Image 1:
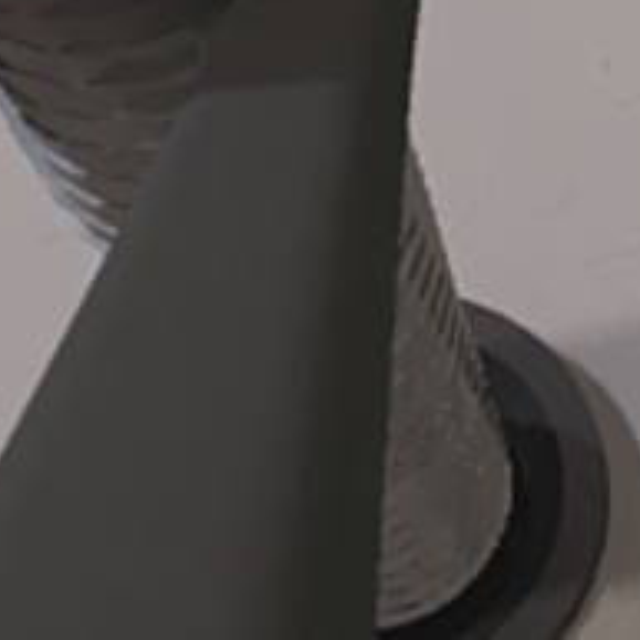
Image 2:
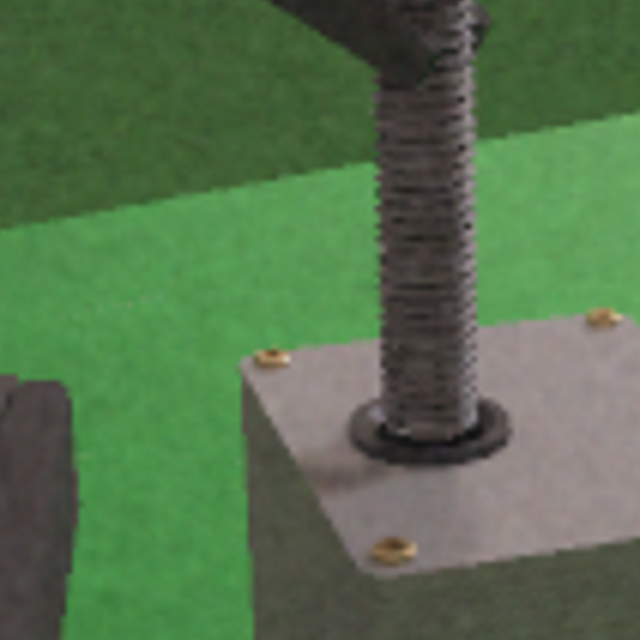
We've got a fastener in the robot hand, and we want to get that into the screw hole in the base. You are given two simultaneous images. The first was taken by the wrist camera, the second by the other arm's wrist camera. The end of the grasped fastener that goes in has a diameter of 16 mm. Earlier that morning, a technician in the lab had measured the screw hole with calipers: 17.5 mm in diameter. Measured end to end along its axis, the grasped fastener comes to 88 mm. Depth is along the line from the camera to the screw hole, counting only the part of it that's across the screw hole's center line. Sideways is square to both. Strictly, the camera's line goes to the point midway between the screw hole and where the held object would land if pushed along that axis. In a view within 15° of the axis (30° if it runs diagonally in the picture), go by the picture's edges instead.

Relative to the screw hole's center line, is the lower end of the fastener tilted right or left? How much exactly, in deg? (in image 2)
0°

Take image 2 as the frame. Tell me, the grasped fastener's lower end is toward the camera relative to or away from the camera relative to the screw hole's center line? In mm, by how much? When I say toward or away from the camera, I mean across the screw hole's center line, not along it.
0 mm
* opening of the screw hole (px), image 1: [377, 501]
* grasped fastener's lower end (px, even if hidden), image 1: [378, 500]
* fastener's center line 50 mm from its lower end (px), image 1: [190, 56]
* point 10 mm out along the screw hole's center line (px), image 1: [347, 431]
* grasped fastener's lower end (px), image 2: [429, 420]
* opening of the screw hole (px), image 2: [429, 421]
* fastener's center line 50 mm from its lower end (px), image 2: [424, 119]
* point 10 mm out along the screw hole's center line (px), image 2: [429, 363]
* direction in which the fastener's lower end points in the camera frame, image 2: [0.00, 0.92, 0.38]
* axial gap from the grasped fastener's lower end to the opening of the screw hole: 0 mm
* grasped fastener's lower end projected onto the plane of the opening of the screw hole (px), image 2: [429, 421]
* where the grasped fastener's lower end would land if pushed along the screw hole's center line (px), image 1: [378, 501]
